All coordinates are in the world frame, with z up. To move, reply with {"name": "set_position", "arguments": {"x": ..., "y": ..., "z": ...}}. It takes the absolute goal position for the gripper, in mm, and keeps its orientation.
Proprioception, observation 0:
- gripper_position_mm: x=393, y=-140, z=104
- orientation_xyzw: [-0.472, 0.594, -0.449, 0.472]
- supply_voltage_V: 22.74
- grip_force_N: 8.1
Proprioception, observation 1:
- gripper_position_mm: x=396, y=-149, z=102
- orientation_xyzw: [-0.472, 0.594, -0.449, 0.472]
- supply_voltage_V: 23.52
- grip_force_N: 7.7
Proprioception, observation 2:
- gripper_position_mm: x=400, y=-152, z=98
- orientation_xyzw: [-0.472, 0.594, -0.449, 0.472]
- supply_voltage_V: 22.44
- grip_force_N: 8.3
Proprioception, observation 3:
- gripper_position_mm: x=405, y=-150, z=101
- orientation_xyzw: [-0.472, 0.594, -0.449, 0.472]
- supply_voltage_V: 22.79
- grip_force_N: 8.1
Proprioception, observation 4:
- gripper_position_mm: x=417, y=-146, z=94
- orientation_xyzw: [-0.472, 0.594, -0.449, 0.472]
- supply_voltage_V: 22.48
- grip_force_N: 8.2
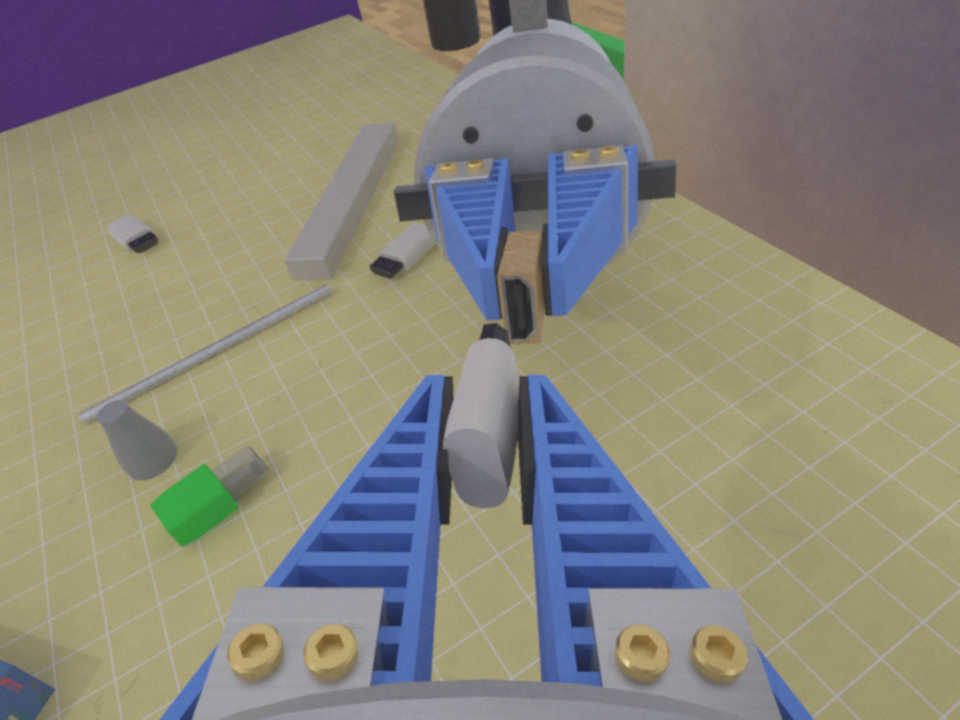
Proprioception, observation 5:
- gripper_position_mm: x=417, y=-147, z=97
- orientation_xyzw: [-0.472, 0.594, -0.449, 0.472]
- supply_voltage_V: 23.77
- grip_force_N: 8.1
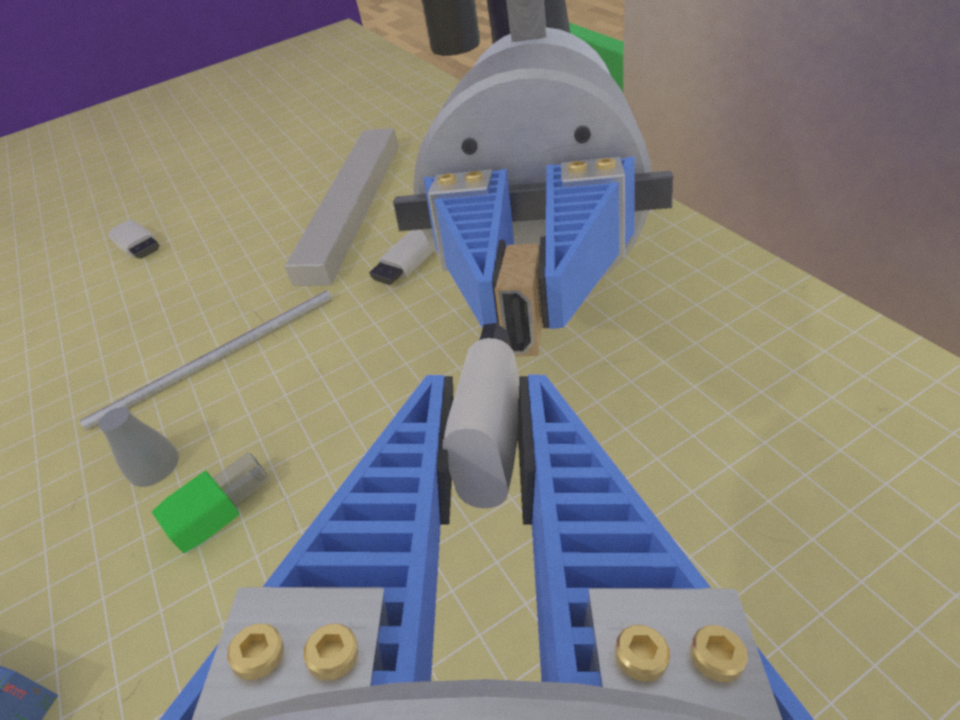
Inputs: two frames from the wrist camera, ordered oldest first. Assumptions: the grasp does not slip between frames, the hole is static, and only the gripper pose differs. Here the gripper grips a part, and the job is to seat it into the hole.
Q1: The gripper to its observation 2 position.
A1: {"name": "set_position", "arguments": {"x": 400, "y": -152, "z": 98}}
